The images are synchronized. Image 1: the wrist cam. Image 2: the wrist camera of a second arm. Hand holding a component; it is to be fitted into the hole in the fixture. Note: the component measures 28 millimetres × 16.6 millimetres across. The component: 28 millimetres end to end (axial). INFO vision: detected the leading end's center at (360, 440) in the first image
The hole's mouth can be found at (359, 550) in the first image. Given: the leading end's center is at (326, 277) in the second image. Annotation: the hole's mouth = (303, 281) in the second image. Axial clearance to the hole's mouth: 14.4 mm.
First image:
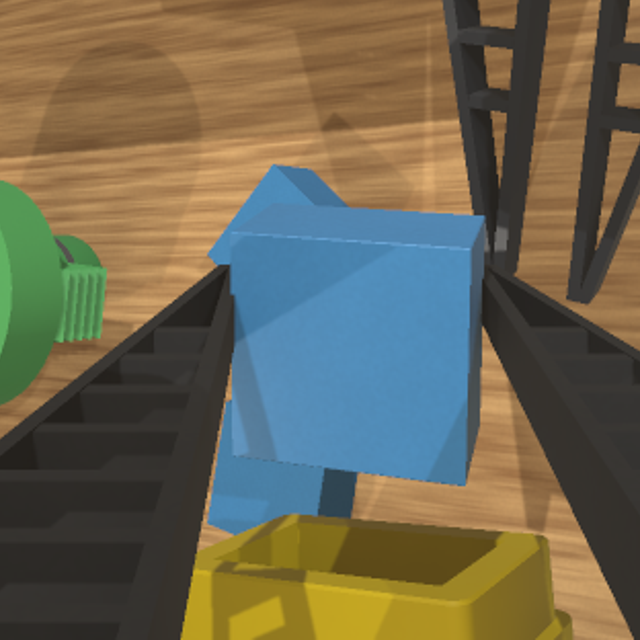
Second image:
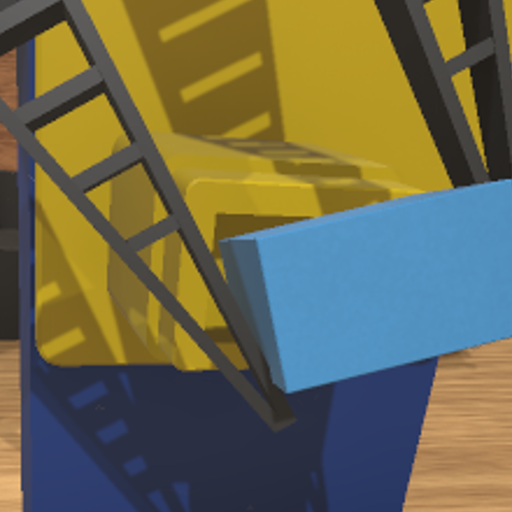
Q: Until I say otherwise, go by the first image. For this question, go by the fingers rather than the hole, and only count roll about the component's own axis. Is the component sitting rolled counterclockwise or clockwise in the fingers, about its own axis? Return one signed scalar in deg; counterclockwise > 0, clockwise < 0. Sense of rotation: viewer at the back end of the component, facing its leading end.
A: -15

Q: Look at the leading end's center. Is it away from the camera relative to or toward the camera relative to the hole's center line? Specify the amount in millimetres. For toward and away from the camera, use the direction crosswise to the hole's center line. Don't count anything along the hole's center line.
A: toward, 5.8 mm

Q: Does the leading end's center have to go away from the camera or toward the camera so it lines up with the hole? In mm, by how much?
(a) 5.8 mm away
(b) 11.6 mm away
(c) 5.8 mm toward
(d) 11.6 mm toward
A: a

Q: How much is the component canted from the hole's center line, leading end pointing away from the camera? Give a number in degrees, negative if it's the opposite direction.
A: 17

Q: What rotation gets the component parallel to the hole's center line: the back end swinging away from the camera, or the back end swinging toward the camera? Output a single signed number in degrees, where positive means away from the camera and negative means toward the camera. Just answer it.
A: 17

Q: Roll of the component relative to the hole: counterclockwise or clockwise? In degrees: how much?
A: counterclockwise, 15°

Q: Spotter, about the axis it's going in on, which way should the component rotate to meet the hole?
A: Clockwise

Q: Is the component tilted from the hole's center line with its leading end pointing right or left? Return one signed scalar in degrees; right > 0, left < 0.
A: -4

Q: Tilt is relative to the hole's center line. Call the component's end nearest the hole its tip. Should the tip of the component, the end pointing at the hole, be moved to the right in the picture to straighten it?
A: Yes

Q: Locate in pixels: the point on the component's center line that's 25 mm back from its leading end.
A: (362, 246)

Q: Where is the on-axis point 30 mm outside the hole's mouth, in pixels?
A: (345, 313)

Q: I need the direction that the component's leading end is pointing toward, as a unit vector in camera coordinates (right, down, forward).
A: [0.00, 0.99, 0.14]

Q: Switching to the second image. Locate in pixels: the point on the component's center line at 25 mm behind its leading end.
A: (389, 286)

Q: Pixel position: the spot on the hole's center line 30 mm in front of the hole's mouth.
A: (399, 346)

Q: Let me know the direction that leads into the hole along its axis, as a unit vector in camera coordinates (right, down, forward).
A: [-0.31, -0.45, 0.84]

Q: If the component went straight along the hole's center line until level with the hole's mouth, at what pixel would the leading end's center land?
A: (286, 252)

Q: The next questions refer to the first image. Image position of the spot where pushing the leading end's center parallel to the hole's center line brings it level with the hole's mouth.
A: (367, 562)
